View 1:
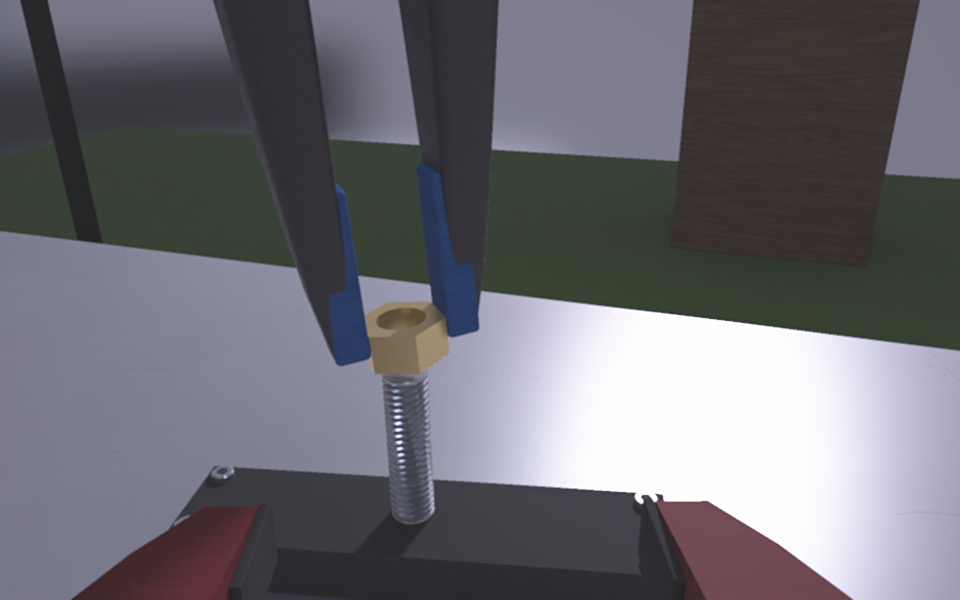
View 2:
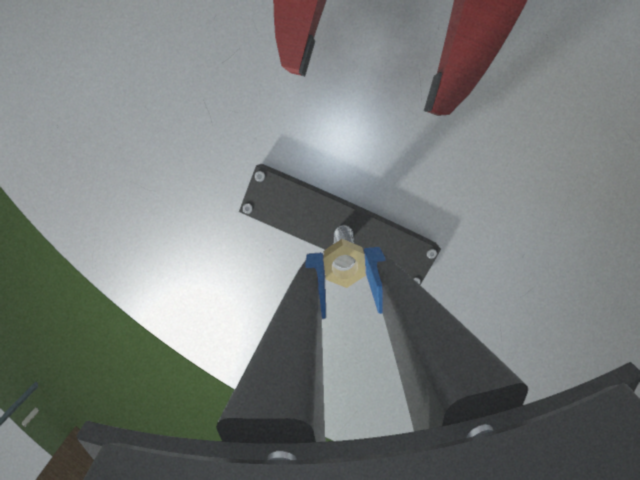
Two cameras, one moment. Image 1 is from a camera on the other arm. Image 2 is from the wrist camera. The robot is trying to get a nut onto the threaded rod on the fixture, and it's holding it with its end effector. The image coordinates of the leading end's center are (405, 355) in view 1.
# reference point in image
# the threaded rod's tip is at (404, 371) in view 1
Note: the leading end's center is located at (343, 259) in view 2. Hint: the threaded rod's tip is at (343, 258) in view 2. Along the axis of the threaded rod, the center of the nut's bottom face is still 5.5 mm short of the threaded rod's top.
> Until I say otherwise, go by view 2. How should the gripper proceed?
Tilt the nut's tail end 3.9° left, pivoting on its leading end. Move the nut 2 mm farther from the camera. Then guide it straight on.
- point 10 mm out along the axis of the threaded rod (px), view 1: (402, 336)
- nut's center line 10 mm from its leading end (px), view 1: (400, 319)
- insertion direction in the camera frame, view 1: [0.01, 0.92, 0.40]
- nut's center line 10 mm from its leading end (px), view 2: (344, 267)
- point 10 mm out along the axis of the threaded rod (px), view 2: (343, 265)
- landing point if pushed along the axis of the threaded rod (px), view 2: (343, 255)
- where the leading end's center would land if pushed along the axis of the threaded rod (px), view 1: (407, 374)
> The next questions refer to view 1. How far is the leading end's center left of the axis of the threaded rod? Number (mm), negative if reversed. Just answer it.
-1
